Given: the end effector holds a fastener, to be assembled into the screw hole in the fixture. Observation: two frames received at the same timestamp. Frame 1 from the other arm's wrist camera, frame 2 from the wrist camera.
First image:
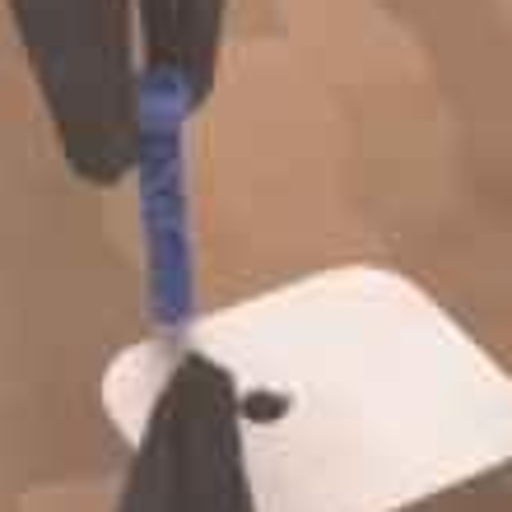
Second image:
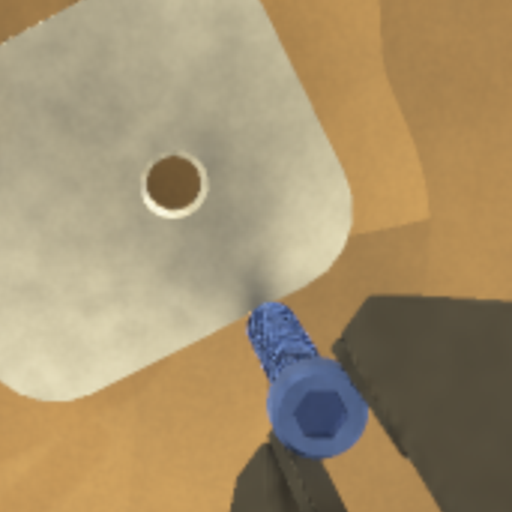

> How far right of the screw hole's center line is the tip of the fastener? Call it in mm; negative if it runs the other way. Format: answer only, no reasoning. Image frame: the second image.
9.6
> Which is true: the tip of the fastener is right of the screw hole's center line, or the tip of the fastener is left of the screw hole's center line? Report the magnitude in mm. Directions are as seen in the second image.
Right, 9.6 mm
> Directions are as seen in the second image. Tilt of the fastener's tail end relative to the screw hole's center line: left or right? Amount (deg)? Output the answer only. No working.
Right, 1 deg
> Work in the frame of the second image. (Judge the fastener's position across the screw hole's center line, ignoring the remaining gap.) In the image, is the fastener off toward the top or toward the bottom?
Bottom
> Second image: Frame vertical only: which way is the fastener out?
Toward the bottom
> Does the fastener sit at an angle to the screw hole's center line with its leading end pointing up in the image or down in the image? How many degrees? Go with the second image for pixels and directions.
0 deg
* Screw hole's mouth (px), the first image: (262, 401)
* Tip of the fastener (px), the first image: (172, 313)
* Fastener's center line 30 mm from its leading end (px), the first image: (153, 89)
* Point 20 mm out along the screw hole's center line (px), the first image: (259, 254)
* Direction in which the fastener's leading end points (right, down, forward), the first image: [0.08, 0.84, 0.54]
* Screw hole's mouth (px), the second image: (174, 184)
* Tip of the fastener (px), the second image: (271, 326)
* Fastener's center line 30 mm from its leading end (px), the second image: (319, 412)
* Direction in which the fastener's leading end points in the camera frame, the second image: [0.00, -0.26, 0.96]
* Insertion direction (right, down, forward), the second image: [0.02, -0.25, 0.97]
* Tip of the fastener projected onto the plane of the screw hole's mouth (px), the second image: (270, 325)
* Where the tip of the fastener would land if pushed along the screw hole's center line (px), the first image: (173, 317)
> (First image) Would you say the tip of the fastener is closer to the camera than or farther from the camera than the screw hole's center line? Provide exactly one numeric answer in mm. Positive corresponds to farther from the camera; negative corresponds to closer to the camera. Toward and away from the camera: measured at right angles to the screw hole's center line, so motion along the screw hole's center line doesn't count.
13.7
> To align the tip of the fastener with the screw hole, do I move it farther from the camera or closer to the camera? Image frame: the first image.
Closer
